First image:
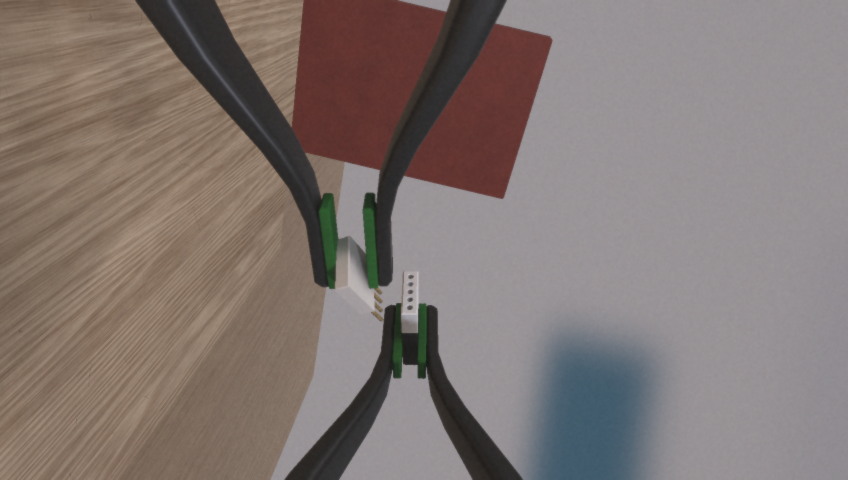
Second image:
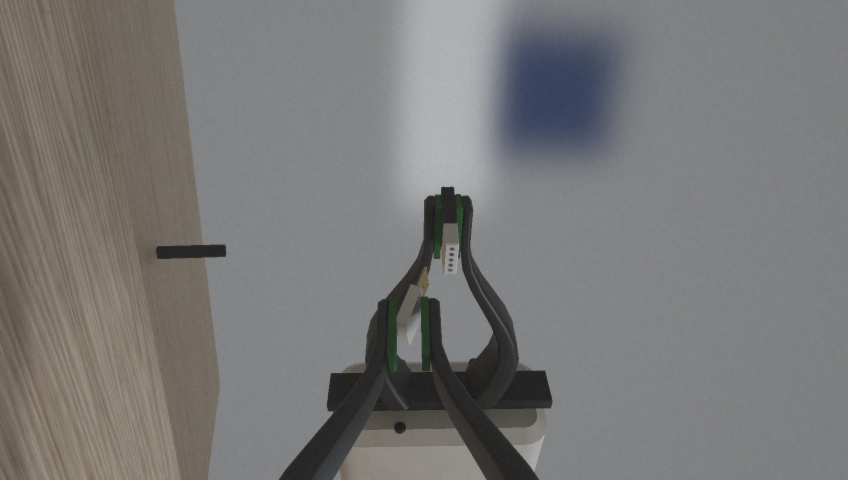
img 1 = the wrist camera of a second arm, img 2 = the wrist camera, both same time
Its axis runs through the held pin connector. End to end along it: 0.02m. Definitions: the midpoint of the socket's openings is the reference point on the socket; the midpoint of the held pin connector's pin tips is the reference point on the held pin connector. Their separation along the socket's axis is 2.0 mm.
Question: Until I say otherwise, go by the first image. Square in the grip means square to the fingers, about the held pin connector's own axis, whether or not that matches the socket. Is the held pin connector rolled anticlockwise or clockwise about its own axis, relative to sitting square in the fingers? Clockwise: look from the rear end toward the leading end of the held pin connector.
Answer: anticlockwise
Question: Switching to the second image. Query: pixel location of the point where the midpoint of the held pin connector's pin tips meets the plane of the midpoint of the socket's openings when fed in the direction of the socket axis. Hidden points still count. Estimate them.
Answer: (426, 270)
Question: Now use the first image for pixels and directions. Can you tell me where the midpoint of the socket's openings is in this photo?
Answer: (410, 291)
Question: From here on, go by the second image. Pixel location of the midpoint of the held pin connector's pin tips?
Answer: (426, 275)
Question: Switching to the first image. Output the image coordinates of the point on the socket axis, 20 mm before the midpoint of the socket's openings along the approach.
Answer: (408, 238)
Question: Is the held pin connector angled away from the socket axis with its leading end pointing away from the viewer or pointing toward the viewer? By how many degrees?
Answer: away, 7.9 degrees
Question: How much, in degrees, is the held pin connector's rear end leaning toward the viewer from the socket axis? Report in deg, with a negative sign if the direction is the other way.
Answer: +7.9
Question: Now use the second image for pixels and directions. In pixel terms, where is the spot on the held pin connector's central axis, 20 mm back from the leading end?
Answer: (403, 333)
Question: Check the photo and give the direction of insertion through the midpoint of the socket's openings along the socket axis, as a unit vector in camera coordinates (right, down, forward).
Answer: [-0.02, -0.75, 0.66]
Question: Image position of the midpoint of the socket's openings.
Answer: (450, 260)
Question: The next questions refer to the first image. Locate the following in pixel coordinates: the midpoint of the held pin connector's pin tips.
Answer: (380, 301)
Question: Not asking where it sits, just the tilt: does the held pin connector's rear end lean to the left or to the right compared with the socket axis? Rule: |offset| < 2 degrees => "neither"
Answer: left
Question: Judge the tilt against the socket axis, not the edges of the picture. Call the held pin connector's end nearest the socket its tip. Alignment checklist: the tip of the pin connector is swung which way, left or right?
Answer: right
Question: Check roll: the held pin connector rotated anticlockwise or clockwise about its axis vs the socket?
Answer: anticlockwise
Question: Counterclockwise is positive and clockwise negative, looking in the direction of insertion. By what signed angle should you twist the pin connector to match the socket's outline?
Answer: -3.4°
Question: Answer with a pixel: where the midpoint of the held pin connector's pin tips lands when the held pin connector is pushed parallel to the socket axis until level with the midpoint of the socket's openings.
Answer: (381, 306)
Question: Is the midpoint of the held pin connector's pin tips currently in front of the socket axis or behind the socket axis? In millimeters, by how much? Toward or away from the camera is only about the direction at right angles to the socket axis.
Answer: in front, 4 mm
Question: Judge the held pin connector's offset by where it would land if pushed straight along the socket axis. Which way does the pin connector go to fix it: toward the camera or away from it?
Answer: Away from the camera, 4 mm.
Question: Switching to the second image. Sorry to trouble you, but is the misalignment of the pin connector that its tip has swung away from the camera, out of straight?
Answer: No
